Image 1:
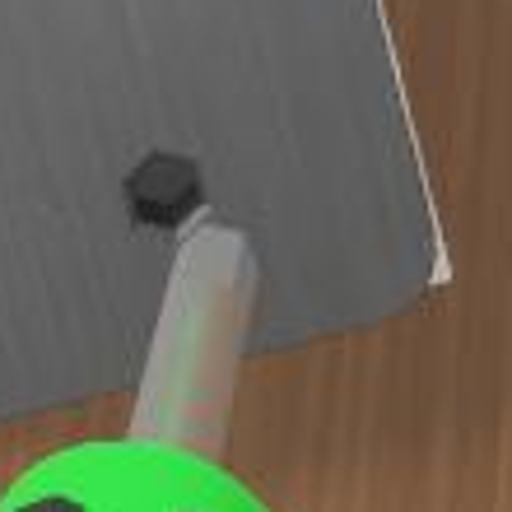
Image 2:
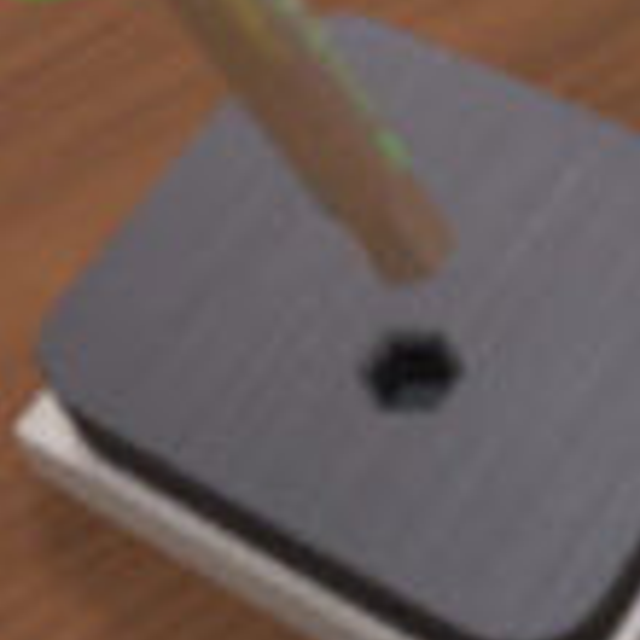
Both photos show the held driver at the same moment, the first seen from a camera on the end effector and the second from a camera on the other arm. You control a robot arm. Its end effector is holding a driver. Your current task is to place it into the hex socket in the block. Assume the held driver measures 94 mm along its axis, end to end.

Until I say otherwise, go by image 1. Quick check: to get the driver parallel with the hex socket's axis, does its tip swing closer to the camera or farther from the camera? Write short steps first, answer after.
Tip at (218, 257)
30 mm back along its center line: (171, 460)
If it were straight, that would be at (252, 397)
The difference has a component of 50.6 px farther from the camera
At about 13.04 px/mm, that's 50.6 / 13.04 = 3.9 mm
Its rear end leans asin(3.9 / 30) = 7° that way, so its tip points closer to the camera
Final answer: farther
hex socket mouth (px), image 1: (166, 196)
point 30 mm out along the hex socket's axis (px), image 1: (187, 308)
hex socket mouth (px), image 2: (410, 370)
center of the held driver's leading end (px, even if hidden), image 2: (414, 253)
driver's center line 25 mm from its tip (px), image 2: (268, 50)
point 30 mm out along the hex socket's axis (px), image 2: (355, 165)
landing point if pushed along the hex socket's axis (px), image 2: (446, 386)
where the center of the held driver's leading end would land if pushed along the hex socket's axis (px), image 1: (200, 185)
